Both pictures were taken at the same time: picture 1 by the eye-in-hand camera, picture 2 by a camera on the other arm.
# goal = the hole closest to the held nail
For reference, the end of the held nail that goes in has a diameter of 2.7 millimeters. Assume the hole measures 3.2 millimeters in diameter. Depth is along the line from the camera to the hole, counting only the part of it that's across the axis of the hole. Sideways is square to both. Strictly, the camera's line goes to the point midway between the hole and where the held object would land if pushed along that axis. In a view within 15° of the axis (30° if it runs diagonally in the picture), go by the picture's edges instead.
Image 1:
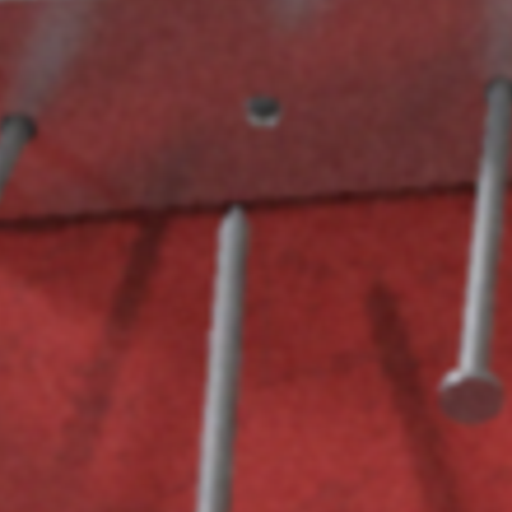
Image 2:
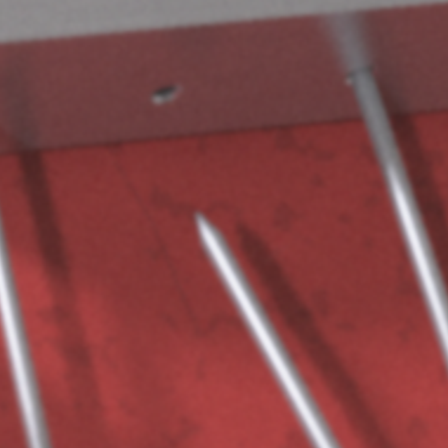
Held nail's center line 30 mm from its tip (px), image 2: (310, 418)
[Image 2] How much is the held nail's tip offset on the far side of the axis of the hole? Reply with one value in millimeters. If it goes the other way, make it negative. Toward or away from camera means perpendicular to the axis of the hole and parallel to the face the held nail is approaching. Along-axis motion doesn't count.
+1
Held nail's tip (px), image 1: (237, 209)
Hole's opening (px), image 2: (166, 94)
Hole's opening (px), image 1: (263, 110)
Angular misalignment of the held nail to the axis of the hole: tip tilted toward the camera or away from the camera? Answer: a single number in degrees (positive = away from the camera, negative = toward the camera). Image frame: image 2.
+3.7
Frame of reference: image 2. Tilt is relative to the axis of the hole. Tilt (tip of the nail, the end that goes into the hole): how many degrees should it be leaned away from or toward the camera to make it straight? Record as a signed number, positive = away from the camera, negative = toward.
-3.7°
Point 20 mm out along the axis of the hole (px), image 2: (204, 232)
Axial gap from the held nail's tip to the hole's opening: 17 mm
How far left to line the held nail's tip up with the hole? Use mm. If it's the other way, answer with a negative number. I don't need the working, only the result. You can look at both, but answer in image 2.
0
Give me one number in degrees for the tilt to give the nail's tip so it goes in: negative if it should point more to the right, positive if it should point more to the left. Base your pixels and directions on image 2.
-11.7°
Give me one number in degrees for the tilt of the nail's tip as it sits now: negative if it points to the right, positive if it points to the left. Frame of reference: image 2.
+11.7°
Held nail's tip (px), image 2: (197, 213)
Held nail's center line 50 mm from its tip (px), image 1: (214, 508)
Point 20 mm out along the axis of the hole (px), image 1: (231, 222)
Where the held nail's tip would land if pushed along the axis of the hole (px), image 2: (164, 96)
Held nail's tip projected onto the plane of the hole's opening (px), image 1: (264, 115)
